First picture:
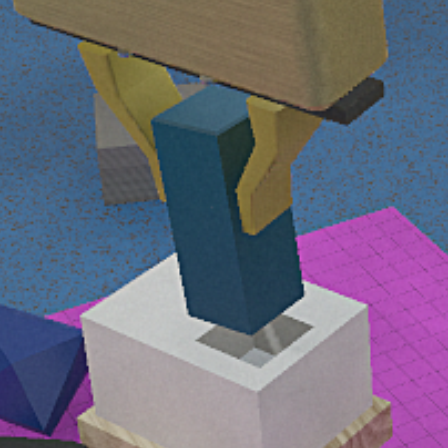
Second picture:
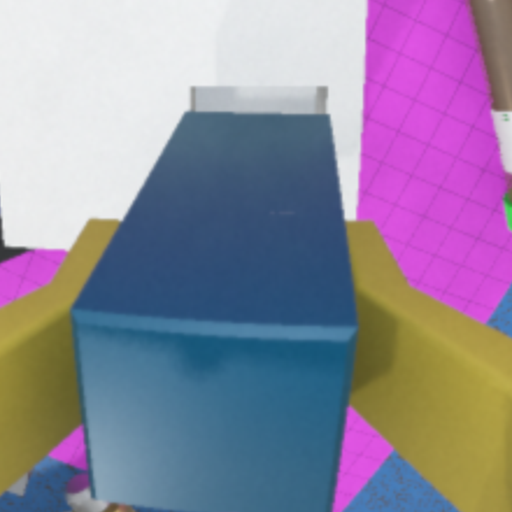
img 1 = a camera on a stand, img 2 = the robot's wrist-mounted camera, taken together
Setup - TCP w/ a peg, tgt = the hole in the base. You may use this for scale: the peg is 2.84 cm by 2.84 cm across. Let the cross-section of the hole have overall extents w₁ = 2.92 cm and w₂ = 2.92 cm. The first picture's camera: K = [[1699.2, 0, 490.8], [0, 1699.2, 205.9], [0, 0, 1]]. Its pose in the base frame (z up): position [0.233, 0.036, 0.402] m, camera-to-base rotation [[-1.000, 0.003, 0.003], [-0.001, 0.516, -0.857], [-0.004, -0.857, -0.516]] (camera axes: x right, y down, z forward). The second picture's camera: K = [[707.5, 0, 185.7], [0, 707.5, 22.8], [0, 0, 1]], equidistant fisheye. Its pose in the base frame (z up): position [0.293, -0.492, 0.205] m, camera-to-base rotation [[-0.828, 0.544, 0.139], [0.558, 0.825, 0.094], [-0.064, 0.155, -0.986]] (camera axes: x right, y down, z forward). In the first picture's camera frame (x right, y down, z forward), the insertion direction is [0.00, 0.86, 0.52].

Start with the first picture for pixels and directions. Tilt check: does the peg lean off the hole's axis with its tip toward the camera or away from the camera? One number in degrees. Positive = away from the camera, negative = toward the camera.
-4
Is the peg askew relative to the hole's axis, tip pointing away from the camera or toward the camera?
toward
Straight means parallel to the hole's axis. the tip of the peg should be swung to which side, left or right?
left
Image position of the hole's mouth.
(255, 333)
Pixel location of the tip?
(247, 307)
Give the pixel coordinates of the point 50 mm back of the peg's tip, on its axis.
(224, 178)
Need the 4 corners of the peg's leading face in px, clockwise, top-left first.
(192, 317), (243, 281), (301, 298), (251, 336)
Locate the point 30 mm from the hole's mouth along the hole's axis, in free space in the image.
(248, 260)
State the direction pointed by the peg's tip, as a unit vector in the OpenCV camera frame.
[0.08, 0.88, 0.47]
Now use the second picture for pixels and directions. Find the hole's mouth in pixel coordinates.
(258, 151)
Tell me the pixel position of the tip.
(256, 179)
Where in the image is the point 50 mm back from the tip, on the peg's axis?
(233, 310)
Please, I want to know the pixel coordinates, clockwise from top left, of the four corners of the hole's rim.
(189, 85), (327, 85), (322, 212), (191, 212)
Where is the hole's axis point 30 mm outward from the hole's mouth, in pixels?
(263, 207)
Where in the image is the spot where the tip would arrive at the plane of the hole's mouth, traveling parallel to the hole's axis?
(254, 159)
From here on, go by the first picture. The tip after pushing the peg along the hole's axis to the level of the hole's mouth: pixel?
(249, 335)
